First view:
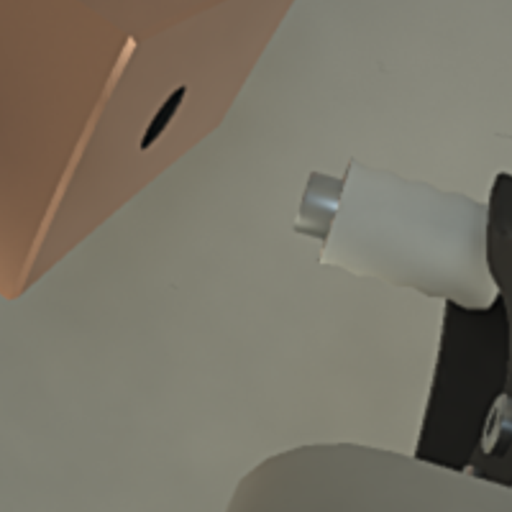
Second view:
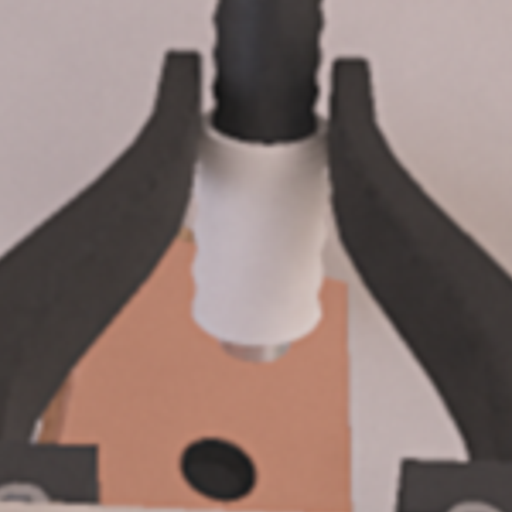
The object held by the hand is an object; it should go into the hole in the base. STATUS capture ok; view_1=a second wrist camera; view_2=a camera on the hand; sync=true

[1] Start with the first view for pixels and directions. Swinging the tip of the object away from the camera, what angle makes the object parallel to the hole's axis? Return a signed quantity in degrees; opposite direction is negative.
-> +2
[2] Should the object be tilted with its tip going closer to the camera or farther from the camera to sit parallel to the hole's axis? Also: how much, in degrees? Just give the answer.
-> farther, 2°
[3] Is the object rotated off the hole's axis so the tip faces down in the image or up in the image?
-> down
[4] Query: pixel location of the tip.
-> (302, 200)
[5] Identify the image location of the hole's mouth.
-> (163, 117)
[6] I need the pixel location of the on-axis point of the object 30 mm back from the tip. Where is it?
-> (483, 256)
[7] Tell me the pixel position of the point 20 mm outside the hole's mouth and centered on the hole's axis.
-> (265, 188)
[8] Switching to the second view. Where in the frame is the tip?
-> (254, 342)
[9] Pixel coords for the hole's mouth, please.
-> (218, 468)
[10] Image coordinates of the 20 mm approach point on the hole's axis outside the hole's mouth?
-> (256, 375)
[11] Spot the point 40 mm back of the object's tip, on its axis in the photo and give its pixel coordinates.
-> (266, 67)
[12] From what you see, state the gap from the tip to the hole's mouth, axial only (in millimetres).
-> 25.8 mm
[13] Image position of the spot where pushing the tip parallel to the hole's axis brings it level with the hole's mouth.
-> (206, 466)
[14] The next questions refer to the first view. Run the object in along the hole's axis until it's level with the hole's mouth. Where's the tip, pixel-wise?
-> (168, 108)
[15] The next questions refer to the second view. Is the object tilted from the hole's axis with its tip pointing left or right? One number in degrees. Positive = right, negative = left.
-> +16
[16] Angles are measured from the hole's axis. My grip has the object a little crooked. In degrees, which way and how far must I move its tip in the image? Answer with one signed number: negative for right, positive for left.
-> 16°
